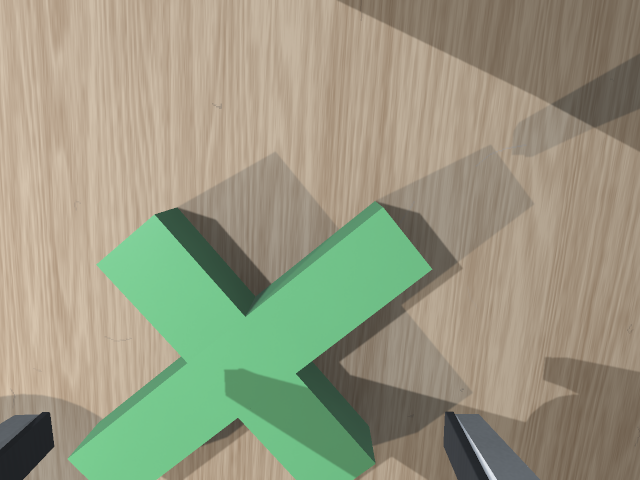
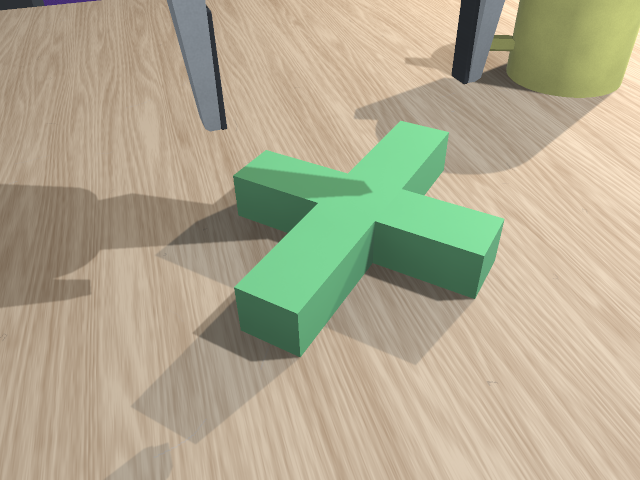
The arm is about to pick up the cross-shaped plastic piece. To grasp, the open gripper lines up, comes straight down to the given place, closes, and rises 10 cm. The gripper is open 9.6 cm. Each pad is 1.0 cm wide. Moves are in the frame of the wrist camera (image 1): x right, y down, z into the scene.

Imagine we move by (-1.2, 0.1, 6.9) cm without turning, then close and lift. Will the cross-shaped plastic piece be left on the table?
No.

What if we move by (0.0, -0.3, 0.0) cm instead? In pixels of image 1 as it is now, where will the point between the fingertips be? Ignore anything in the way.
(247, 414)

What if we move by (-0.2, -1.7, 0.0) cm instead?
(239, 360)

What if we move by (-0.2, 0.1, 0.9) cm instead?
(246, 415)
